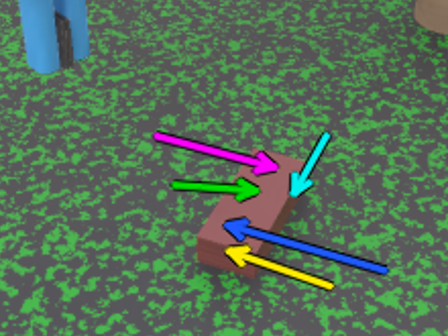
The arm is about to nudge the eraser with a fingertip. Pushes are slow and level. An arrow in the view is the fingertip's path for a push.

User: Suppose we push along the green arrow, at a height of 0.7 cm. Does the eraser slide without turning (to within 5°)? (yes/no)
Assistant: no
